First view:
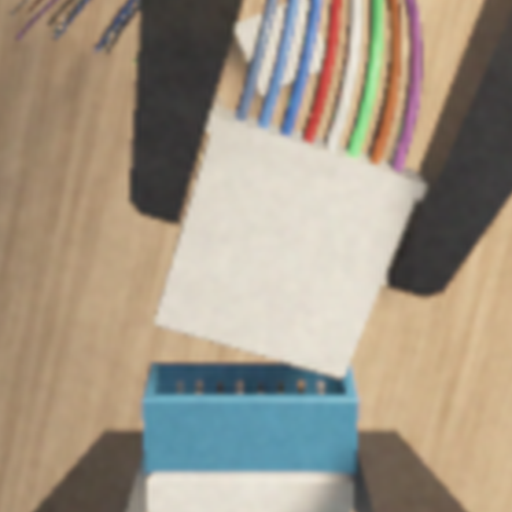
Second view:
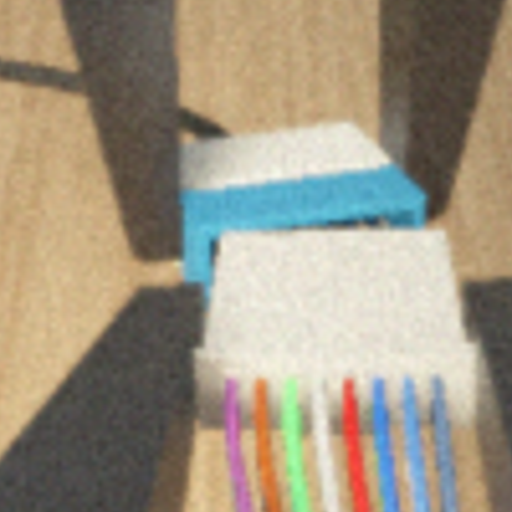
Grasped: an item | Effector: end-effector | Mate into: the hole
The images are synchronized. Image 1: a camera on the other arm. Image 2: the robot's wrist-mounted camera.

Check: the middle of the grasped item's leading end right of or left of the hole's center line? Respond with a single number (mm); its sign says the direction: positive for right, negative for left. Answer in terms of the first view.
-0.2

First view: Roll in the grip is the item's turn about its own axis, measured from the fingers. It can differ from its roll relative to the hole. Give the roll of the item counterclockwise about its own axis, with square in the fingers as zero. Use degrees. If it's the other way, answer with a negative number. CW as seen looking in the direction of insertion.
0.0

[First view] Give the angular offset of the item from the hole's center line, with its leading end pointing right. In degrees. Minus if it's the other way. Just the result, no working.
-17.7

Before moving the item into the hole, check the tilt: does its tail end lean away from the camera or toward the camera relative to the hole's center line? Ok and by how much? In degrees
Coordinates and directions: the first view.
away, 2.5°

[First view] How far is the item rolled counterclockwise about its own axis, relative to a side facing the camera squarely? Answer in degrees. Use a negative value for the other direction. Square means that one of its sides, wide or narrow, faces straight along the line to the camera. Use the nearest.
+8.0

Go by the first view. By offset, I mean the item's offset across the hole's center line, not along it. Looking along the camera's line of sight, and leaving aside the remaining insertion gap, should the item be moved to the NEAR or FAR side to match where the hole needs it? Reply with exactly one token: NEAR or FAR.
FAR
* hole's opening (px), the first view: (250, 379)
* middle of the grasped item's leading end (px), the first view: (249, 341)
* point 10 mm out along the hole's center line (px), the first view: (250, 317)
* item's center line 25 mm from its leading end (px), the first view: (307, 173)
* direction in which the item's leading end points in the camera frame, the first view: [-0.30, 0.87, 0.39]
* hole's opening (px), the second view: (315, 255)
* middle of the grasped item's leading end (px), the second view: (333, 260)
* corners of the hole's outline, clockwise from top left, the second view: (209, 238), (414, 209), (414, 271), (213, 302)
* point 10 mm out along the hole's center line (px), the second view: (339, 288)
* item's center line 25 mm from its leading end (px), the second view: (334, 372)
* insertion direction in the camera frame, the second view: [-0.29, -0.37, 0.88]
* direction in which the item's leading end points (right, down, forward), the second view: [0.02, -0.43, 0.90]
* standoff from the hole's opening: 7.5 mm
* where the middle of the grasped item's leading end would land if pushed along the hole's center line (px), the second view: (316, 236)
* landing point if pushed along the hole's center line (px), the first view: (249, 387)

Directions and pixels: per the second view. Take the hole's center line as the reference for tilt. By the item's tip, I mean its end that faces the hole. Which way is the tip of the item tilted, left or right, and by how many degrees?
Right, 17.6 degrees

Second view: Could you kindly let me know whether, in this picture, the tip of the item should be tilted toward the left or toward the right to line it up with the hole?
The tip should be tilted toward the left.
